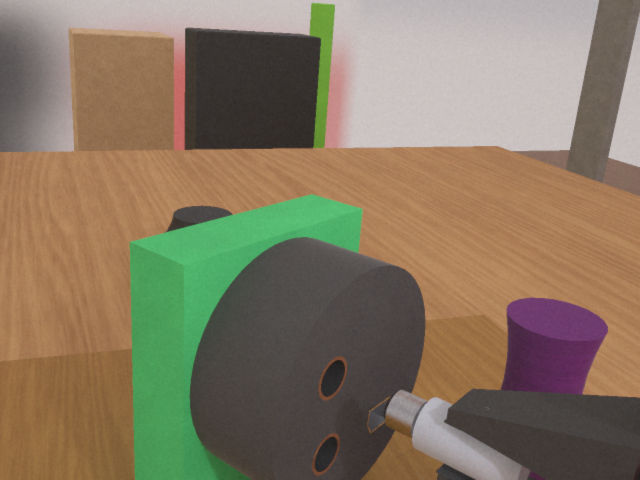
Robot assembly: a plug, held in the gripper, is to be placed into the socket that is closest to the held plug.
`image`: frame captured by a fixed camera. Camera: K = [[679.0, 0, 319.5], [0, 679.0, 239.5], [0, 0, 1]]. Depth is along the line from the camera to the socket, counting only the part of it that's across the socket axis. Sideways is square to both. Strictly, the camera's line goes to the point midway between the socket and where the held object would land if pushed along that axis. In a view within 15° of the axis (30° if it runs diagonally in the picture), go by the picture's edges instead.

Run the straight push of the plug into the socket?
Yes. It's lined up and straight, so push it straight in.
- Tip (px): (391, 406)
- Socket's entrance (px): (333, 378)
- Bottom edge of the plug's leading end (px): (385, 418)
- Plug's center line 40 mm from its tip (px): (500, 458)
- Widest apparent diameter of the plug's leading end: 28 px
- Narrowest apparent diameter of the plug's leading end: 11 px
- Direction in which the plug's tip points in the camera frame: [-0.78, -0.26, 0.57]
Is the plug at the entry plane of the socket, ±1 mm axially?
No
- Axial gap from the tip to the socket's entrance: 25.2 mm
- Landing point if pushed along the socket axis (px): (333, 378)
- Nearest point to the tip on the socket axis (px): (391, 406)
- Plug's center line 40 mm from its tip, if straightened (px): (500, 458)
